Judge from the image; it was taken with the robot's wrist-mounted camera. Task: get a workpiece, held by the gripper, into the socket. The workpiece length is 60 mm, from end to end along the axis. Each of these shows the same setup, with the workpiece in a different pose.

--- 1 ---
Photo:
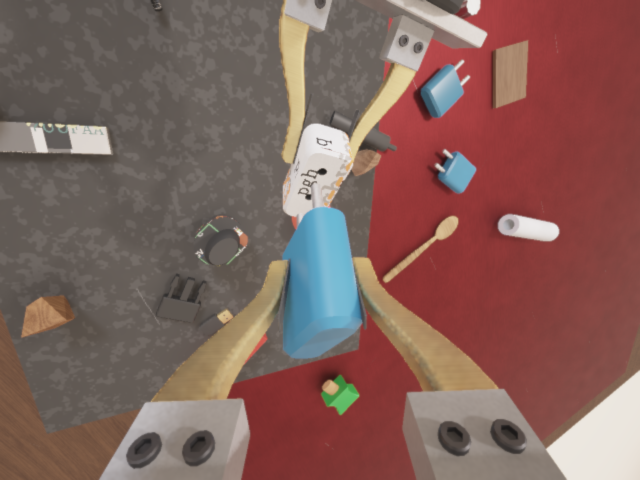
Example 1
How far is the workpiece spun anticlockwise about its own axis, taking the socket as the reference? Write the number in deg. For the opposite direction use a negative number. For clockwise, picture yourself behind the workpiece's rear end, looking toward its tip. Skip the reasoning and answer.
-1
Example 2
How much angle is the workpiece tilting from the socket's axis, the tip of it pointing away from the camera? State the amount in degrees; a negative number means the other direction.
1
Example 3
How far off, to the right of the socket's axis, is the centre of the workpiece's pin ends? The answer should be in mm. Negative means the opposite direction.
-4.1
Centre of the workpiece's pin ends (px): (308, 201)
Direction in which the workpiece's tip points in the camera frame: [-0.08, -0.82, 0.56]

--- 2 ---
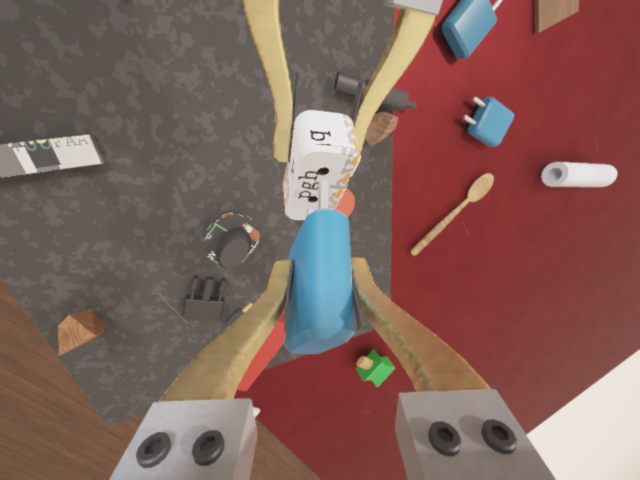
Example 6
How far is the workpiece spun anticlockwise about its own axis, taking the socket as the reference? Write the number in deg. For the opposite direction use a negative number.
-4
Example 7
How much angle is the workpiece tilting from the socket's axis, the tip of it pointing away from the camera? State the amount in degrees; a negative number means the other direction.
3
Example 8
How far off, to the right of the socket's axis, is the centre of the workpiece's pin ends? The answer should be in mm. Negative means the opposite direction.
-1.0
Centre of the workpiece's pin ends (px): (316, 197)
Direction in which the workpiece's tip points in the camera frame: [0.00, -0.88, 0.48]

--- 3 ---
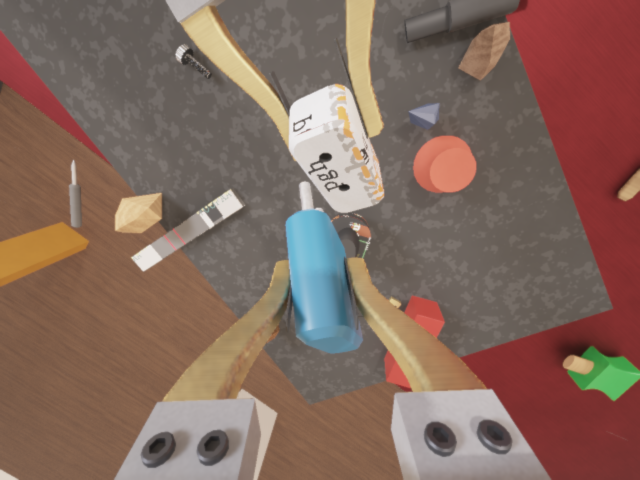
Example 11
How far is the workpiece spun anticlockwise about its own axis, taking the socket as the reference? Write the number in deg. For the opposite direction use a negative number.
-9
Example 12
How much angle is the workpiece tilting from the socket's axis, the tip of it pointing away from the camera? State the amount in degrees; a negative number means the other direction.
1
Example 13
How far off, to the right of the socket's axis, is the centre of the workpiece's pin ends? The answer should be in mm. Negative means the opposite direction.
-10.1
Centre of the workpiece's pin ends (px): (311, 198)
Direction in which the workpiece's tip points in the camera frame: [-0.14, -0.86, 0.49]

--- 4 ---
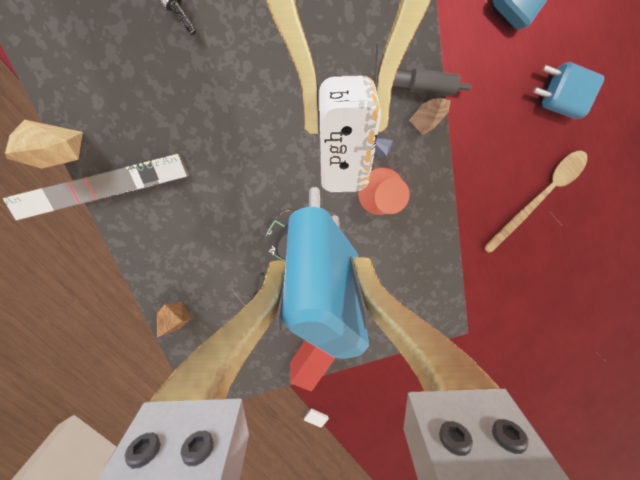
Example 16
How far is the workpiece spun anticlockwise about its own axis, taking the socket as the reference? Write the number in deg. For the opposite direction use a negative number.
27
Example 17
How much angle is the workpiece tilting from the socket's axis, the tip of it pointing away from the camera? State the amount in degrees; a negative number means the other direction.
6
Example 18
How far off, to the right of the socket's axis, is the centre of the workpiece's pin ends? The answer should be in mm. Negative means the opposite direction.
-10.8
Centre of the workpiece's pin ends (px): (324, 205)
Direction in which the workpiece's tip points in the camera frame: [-0.01, -0.78, 0.63]

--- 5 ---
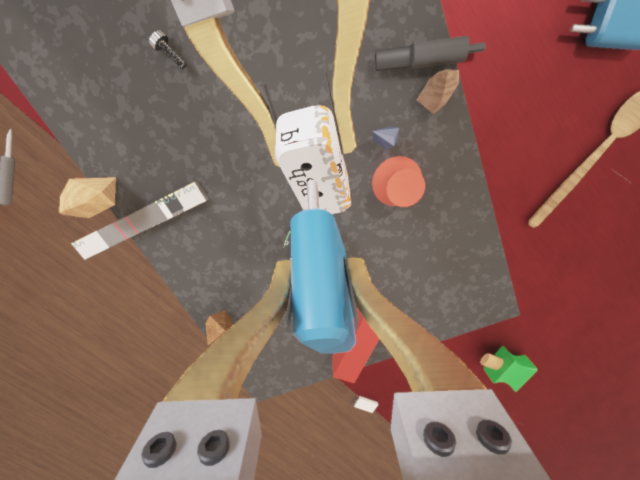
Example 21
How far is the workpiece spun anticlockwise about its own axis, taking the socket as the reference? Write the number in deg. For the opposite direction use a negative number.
-2
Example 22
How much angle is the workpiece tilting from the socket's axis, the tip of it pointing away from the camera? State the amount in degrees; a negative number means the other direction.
0
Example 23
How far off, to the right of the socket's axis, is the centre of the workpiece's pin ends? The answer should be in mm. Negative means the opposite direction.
1.7
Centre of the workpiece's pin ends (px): (317, 197)
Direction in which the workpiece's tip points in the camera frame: [-0.07, -0.88, 0.48]

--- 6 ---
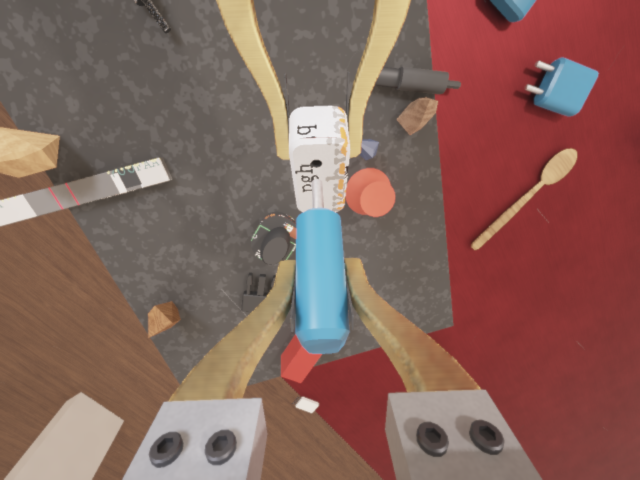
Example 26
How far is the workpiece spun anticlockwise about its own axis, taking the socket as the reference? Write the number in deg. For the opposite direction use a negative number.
0
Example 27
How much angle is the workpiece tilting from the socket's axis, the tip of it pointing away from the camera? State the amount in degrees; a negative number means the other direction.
0
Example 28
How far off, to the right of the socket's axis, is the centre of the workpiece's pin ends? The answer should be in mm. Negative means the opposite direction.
0.0
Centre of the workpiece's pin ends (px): (317, 196)
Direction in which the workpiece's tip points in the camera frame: [-0.03, -0.88, 0.47]

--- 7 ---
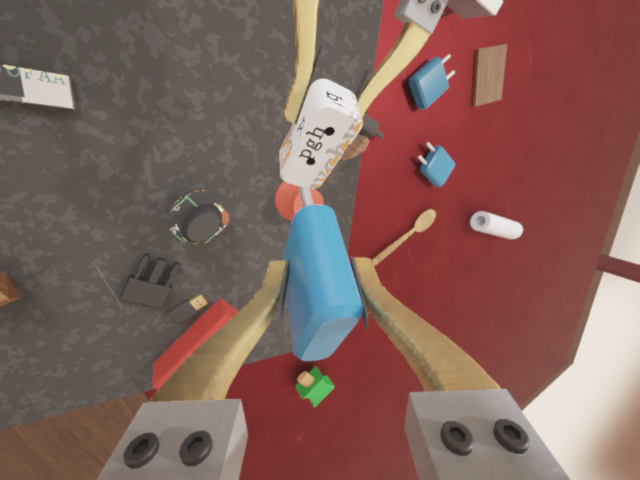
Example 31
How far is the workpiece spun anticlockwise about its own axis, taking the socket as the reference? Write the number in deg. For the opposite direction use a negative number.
12
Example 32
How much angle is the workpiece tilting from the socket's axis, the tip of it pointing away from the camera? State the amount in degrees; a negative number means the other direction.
5
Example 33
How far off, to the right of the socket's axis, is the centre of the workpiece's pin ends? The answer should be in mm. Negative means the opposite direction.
-12.2
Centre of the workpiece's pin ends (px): (299, 206)
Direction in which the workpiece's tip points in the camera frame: [-0.18, -0.77, 0.61]

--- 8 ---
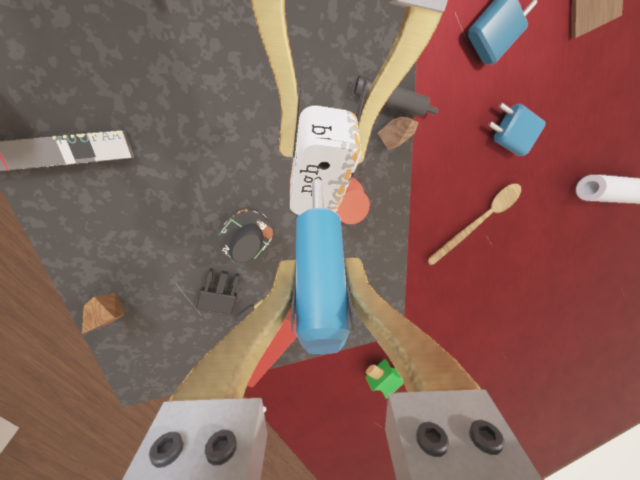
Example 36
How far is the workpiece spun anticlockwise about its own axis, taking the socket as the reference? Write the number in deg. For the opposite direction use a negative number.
12
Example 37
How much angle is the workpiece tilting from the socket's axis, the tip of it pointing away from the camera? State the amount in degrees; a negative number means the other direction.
0
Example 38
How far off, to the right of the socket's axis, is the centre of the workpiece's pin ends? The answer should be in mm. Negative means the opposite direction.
-1.1
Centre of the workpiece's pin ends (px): (317, 196)
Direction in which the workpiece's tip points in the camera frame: [-0.03, -0.88, 0.47]
